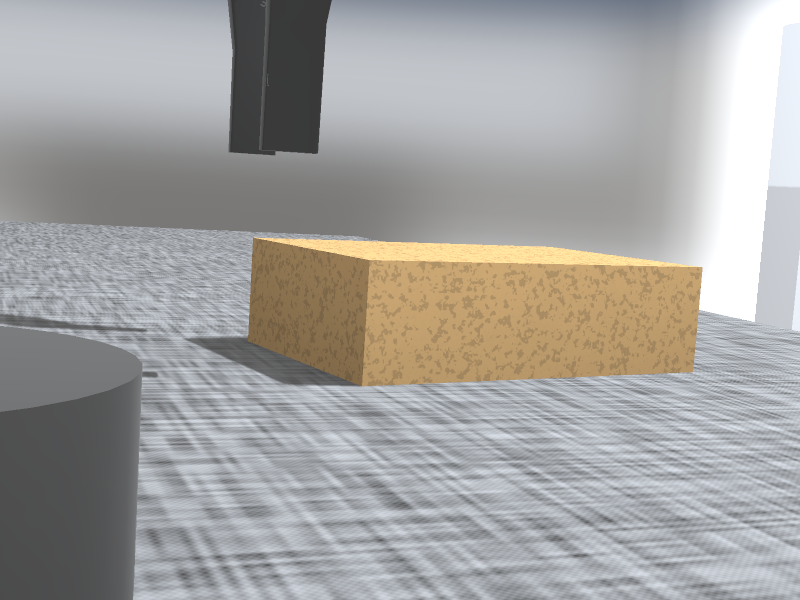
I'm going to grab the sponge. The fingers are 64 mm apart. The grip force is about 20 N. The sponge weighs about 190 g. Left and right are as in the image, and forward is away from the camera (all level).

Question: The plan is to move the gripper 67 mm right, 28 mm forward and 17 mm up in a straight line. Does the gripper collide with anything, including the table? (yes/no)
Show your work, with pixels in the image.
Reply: Path of the gripper's tip: [268, 152] to [511, 111]
Height above the table: 55 mm to 72 mm
Nothing is in the way.
Answer: no
